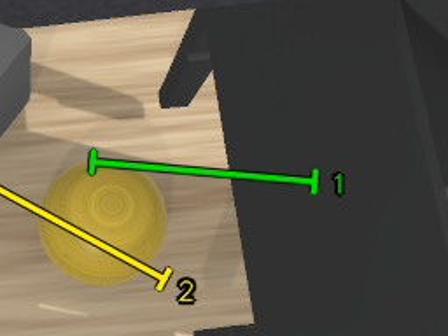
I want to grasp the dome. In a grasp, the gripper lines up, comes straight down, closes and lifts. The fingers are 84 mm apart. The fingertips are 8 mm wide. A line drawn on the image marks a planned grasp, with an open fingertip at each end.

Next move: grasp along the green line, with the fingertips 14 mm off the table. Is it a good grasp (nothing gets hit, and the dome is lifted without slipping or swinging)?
No
